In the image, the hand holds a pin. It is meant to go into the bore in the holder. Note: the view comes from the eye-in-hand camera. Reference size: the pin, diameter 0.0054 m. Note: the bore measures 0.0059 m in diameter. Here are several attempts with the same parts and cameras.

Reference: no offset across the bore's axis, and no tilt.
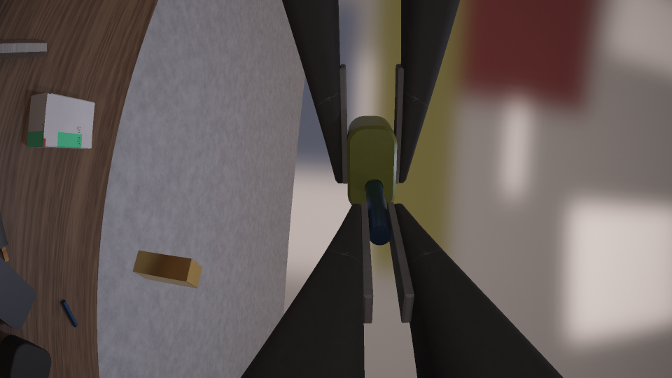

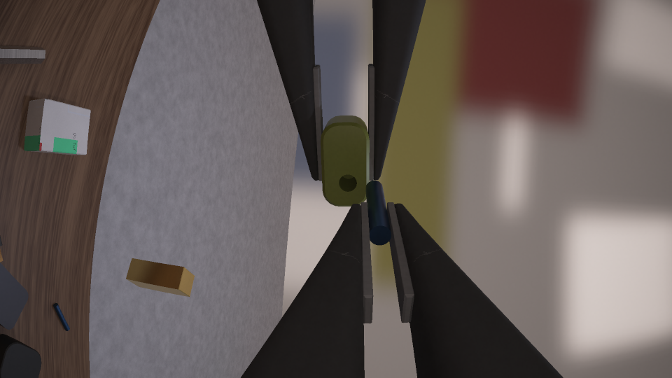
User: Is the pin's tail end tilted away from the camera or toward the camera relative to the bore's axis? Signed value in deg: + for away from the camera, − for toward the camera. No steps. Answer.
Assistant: 3

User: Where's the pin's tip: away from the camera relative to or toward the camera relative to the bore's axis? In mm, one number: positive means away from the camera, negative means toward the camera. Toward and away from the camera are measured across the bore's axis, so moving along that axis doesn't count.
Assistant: 1.0
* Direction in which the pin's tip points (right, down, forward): [0.05, -0.37, 0.93]

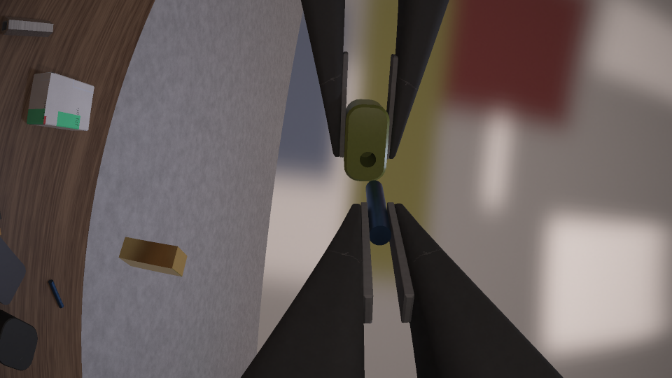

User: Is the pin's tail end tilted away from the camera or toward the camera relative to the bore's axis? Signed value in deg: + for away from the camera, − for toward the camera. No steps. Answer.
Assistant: 0

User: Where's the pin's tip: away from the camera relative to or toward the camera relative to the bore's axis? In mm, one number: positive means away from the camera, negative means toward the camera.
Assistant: 4.3
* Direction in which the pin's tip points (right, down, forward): [0.05, -0.37, 0.93]

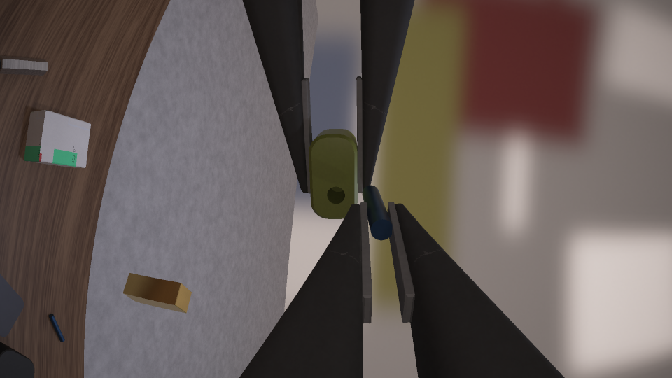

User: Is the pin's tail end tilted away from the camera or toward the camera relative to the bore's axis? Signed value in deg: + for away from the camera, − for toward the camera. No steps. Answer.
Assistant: 0

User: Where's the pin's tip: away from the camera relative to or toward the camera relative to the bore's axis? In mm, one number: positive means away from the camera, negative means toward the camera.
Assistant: -1.7
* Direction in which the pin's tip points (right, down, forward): [0.00, -0.27, 0.96]
